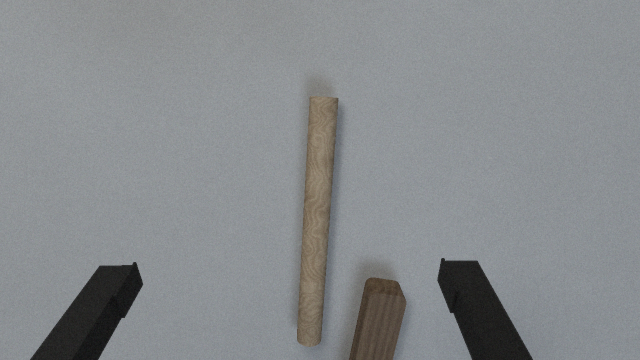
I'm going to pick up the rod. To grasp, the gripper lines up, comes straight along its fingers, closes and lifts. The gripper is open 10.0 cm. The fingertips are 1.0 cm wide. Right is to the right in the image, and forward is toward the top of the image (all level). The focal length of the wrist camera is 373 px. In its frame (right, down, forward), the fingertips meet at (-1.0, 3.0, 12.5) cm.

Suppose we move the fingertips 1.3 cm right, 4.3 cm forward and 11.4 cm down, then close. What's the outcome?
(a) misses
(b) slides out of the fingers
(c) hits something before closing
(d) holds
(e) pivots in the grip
d

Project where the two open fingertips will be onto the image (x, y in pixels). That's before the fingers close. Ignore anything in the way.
(240, 116) and (405, 114)

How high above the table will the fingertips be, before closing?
1.1 cm
